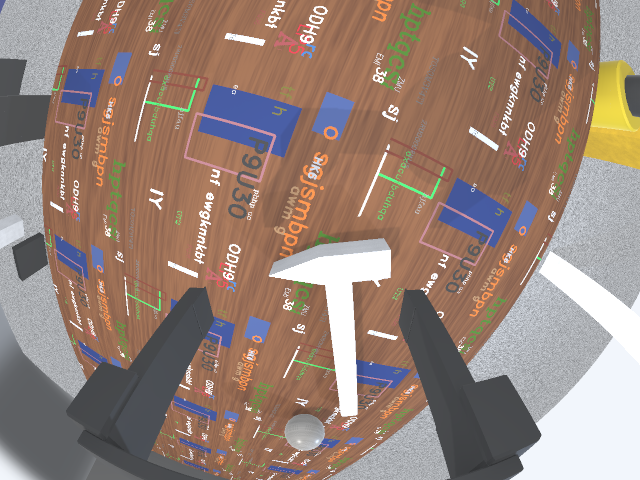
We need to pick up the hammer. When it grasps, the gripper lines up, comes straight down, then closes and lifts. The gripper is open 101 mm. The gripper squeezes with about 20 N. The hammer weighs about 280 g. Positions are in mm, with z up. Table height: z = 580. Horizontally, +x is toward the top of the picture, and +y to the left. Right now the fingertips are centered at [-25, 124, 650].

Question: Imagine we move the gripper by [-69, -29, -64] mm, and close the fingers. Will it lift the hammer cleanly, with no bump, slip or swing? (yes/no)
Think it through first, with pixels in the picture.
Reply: Open fingertips: [286, 328] and [401, 326]
Their height above the table: 7 mm
Way in: clear.
The fingers overlap it by 10 mm from their tips.
Width at the pads: 22 mm
Once gripped, the pads press on it head-on.
Weight: about 280 g
Center of mass: [341, 279], 52 mm horizontally from the middle of where it's gripped
The pads can hold that.
Answer: yes
